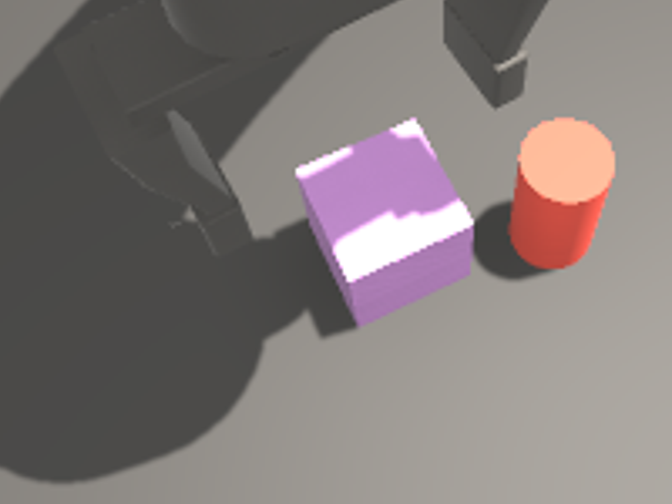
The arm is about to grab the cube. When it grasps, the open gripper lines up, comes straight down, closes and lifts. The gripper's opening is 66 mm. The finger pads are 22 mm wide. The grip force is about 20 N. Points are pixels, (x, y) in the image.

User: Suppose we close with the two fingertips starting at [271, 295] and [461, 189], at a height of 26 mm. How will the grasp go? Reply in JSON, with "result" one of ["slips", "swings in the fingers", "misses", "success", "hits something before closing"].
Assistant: {"result": "success"}
